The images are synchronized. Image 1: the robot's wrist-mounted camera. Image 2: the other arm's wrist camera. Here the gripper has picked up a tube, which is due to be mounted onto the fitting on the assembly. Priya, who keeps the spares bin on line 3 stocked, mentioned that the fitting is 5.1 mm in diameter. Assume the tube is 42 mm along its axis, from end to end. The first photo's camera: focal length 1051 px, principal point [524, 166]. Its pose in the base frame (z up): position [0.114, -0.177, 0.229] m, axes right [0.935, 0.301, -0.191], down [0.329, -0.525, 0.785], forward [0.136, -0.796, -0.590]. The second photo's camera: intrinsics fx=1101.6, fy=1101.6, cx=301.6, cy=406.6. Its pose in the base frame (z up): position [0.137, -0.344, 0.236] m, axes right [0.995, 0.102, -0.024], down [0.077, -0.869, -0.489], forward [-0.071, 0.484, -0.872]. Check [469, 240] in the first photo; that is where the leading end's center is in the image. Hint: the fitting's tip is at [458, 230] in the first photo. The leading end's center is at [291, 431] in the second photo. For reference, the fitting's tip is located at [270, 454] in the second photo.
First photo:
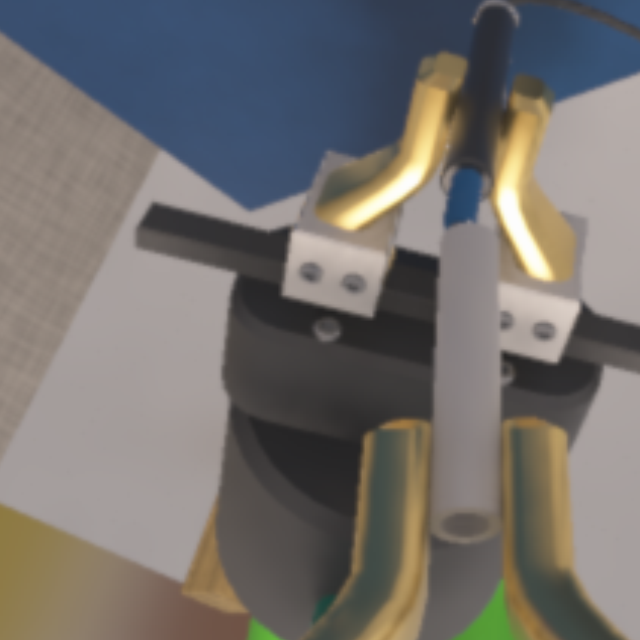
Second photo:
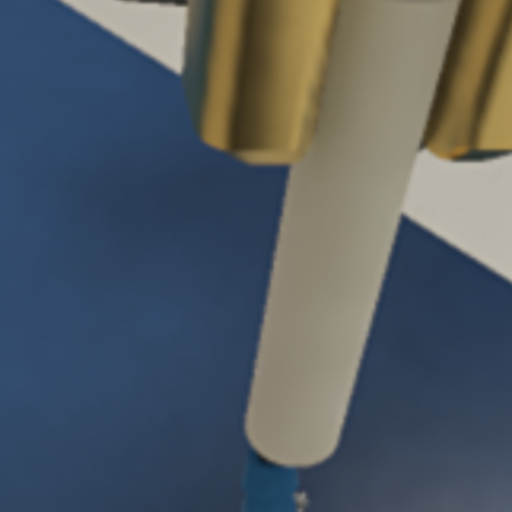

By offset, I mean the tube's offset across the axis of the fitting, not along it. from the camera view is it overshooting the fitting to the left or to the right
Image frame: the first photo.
to the right
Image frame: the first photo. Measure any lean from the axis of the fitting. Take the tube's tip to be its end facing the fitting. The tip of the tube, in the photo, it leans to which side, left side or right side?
left
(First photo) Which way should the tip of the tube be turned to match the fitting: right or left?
Right
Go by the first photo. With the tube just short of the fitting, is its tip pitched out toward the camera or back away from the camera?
Out toward the camera
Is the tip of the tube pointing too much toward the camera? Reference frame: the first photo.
Yes
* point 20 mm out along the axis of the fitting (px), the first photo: [442, 315]
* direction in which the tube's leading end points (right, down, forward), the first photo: [-0.03, -0.69, 0.73]
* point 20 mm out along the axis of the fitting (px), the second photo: [271, 246]
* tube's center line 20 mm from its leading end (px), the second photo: [331, 255]
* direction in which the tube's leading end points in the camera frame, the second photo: [-0.15, 0.65, 0.74]
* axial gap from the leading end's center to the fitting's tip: 2.3 mm
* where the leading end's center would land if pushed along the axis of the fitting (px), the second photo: [291, 453]
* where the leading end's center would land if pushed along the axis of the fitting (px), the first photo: [471, 232]
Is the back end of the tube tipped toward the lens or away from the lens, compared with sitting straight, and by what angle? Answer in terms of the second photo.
Toward the lens, 14°
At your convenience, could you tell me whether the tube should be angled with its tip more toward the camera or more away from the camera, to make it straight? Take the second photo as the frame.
Toward
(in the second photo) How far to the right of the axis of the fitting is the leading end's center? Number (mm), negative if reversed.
+1.8
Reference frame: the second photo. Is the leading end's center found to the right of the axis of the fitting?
yes
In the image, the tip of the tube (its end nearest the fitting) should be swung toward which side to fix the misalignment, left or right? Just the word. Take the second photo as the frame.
right
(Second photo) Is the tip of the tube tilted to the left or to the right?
The tip is tilted to the left.
